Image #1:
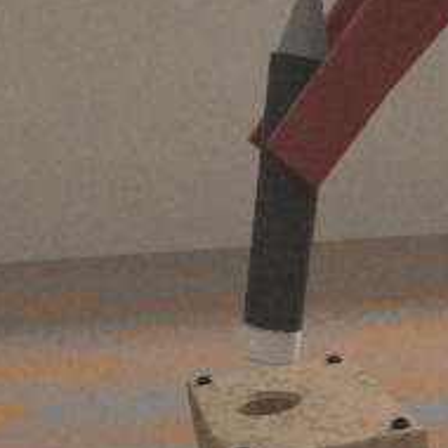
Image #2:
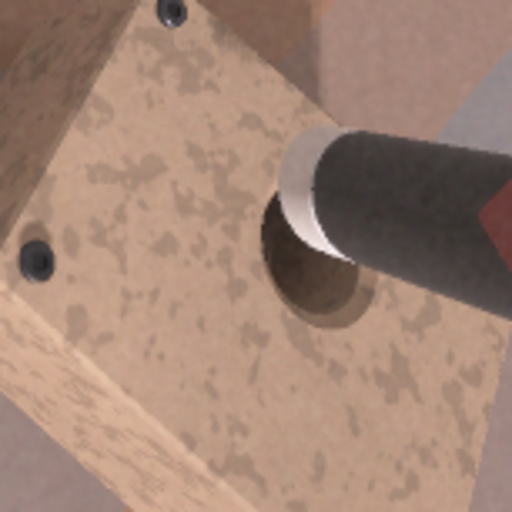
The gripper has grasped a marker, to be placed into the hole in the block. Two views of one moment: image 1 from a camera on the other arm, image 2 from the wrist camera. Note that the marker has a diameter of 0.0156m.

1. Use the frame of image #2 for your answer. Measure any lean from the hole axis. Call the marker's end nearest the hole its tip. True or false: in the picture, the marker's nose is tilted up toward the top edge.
True

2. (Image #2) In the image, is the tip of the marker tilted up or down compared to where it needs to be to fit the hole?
up

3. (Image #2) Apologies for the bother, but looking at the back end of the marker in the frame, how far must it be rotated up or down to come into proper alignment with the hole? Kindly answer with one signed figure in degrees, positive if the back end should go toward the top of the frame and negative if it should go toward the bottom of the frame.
+12°

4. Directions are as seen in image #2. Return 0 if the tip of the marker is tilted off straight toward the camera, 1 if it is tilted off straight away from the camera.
1

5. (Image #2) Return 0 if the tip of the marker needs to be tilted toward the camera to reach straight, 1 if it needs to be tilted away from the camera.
0

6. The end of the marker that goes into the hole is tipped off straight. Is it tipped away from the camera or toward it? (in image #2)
away

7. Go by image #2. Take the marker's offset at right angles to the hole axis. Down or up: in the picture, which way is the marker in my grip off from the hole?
up

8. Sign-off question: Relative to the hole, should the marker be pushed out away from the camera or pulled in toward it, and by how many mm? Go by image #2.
Out away from the camera, 9.1 mm
